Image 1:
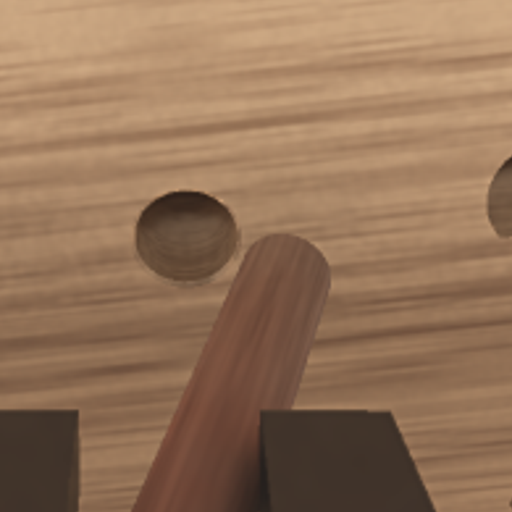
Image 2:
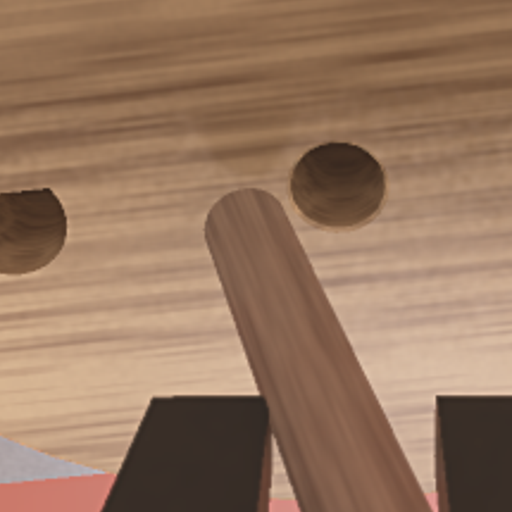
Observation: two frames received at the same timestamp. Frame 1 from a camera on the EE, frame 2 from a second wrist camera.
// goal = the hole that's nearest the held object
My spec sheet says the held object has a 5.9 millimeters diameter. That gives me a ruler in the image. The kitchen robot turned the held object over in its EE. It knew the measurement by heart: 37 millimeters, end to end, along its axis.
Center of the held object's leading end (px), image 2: (245, 226)
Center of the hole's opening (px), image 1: (186, 238)

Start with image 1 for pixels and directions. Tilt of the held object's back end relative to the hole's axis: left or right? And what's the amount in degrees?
Left, 16°

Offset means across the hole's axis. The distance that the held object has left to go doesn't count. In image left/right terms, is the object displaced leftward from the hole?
No

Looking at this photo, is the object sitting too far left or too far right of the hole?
It's sitting too far right.
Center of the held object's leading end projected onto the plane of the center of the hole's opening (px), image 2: (251, 191)
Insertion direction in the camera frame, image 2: [0.00, -0.33, 0.94]
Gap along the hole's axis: 5 mm
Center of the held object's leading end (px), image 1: (286, 273)
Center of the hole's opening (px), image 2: (337, 187)
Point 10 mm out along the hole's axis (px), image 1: (187, 319)
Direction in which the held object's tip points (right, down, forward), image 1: [0.27, -0.33, 0.90]
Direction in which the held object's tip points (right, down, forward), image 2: [-0.27, -0.31, 0.91]
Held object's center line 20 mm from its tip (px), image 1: (211, 471)
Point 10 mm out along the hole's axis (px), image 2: (336, 256)
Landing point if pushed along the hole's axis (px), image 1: (280, 233)
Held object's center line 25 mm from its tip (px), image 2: (337, 445)

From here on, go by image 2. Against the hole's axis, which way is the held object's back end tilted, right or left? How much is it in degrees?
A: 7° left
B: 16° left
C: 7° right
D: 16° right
D
